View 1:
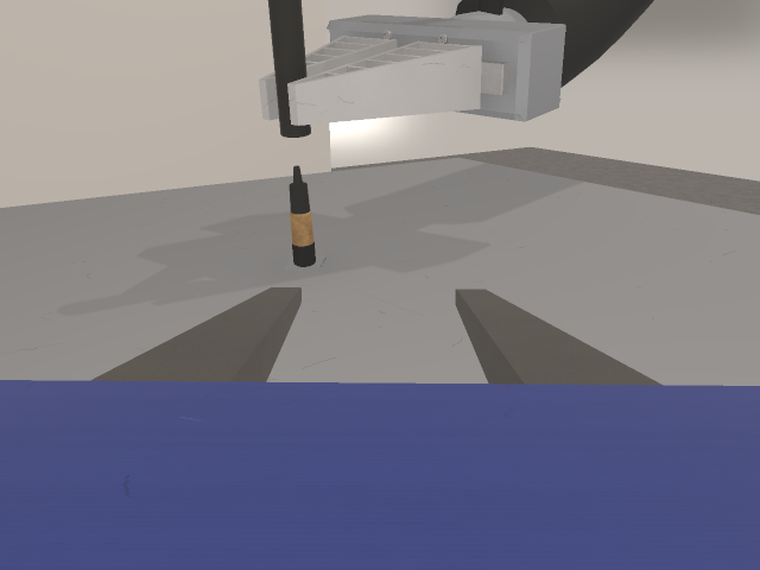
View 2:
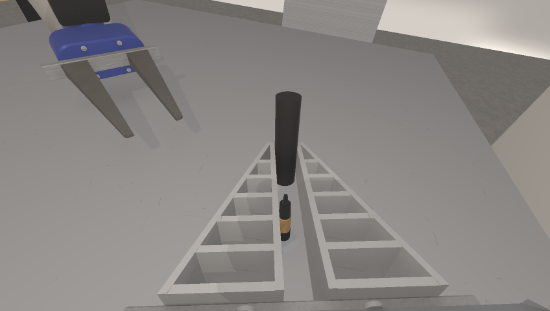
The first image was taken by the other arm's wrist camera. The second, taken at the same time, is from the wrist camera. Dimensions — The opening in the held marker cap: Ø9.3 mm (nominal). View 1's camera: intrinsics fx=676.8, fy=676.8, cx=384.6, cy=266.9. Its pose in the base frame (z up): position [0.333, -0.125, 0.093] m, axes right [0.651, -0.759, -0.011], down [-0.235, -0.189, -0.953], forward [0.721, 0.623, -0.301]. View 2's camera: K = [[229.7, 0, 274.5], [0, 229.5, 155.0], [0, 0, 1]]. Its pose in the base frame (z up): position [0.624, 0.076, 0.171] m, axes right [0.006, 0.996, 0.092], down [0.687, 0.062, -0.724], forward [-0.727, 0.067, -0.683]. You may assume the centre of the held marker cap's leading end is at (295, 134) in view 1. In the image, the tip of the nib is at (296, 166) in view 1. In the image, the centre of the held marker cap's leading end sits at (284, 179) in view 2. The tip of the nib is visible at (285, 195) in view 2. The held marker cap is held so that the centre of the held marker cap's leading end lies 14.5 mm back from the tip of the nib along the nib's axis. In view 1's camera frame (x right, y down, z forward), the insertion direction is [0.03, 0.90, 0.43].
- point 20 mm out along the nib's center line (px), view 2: (287, 172)
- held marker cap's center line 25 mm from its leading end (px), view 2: (286, 146)
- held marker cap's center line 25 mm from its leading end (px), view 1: (290, 73)
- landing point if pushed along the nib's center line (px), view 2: (283, 195)
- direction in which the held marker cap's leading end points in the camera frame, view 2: [-0.01, 0.80, 0.60]
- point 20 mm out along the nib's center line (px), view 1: (292, 120)
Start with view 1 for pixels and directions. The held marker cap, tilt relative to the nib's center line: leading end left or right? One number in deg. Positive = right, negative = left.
0
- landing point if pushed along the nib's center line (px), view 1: (298, 167)
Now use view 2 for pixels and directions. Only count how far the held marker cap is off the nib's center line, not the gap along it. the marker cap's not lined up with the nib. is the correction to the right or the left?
to the right
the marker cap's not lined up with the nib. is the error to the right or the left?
to the left
